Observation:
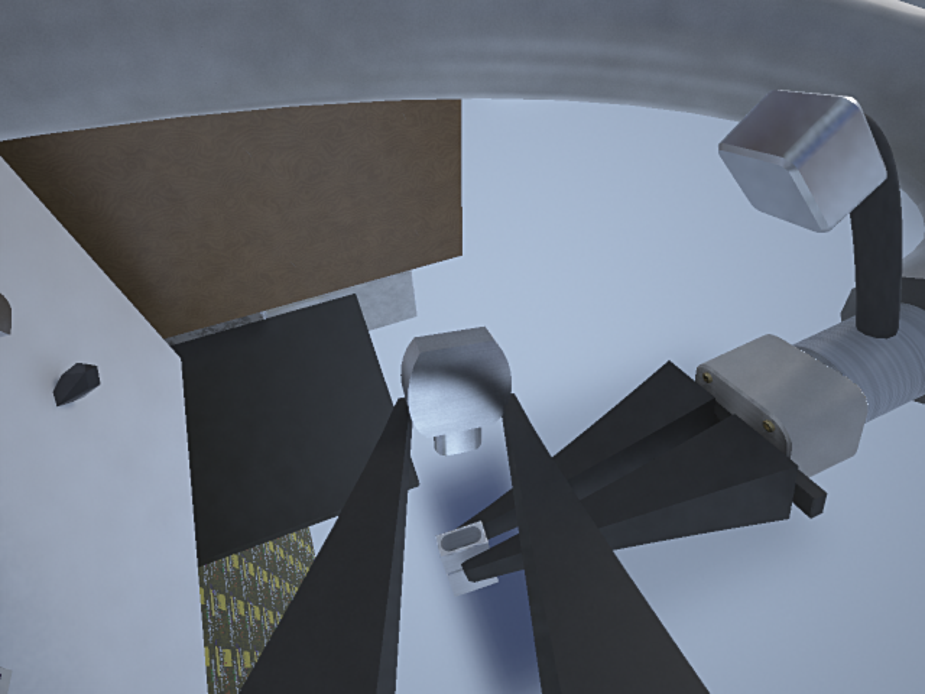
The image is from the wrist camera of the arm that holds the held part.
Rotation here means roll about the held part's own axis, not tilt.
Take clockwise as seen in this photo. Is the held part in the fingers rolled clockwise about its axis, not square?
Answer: No
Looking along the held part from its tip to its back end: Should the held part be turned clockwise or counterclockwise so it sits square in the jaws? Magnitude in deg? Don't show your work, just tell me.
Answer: 14° counterclockwise
